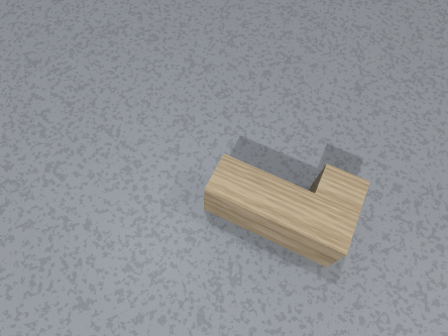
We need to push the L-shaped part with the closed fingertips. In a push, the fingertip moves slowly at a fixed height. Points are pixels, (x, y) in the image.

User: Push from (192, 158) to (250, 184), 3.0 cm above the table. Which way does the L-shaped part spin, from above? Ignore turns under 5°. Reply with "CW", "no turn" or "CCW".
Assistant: no turn

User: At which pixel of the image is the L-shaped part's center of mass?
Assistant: (287, 208)

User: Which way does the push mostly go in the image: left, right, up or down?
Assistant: right
